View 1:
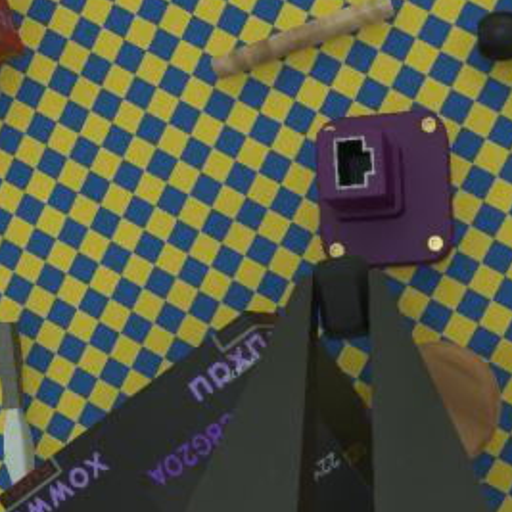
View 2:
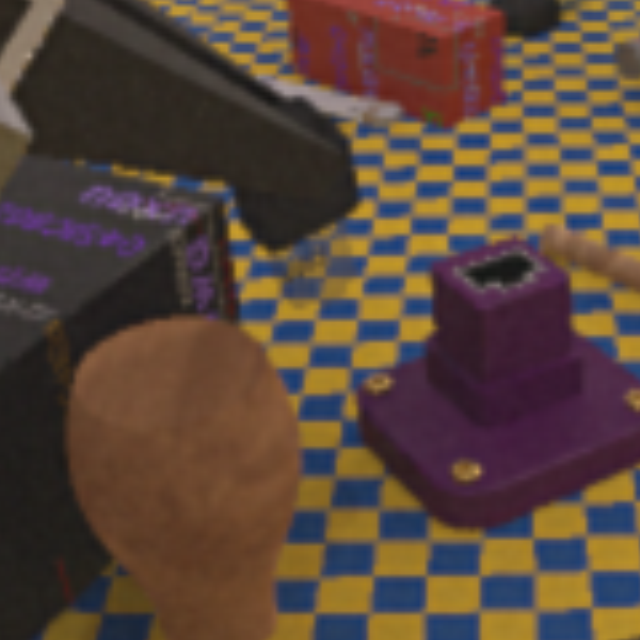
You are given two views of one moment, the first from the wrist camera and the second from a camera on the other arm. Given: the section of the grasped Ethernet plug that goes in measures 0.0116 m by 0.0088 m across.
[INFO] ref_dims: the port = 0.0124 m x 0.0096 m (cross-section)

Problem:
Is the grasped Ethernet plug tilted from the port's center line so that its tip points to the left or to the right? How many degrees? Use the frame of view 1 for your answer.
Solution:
10 degrees left
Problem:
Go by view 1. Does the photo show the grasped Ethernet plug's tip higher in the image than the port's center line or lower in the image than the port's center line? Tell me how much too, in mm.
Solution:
35 mm lower
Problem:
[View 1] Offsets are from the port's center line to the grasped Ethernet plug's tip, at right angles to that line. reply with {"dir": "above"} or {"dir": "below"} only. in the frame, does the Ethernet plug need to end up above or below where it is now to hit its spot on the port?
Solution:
{"dir": "above"}
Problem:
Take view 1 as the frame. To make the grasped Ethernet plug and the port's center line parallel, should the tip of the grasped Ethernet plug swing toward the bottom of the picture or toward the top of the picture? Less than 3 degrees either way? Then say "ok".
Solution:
Down
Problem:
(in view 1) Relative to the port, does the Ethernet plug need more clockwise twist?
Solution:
Yes.
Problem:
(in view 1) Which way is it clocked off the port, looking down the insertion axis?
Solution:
Counterclockwise
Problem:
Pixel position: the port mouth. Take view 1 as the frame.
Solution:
[350, 162]
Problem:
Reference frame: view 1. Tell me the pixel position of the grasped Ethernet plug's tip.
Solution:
[352, 287]
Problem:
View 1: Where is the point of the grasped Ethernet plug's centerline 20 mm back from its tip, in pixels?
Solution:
[346, 295]
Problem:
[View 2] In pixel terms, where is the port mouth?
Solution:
[499, 269]
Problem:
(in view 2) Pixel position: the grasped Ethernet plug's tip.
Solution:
[317, 285]
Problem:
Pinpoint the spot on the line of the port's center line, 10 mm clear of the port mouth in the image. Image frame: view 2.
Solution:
[497, 219]
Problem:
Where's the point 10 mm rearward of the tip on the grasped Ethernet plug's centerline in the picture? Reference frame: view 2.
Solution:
[306, 239]
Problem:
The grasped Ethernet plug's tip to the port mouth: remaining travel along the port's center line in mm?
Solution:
9 mm
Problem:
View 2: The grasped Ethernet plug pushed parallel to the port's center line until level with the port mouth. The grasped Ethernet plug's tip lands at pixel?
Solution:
[322, 332]
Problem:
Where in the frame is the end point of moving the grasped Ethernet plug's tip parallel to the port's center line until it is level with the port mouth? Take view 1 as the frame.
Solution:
[360, 290]
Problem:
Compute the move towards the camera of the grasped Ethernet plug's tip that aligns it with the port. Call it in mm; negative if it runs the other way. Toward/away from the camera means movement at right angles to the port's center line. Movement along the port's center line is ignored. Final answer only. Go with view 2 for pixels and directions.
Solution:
-16
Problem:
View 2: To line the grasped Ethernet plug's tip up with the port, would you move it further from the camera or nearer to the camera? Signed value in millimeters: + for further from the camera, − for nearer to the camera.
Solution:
16
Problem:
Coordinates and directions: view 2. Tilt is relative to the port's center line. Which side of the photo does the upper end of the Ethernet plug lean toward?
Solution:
The left.
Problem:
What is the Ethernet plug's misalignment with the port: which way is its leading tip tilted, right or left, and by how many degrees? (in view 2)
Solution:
Right, 4 degrees
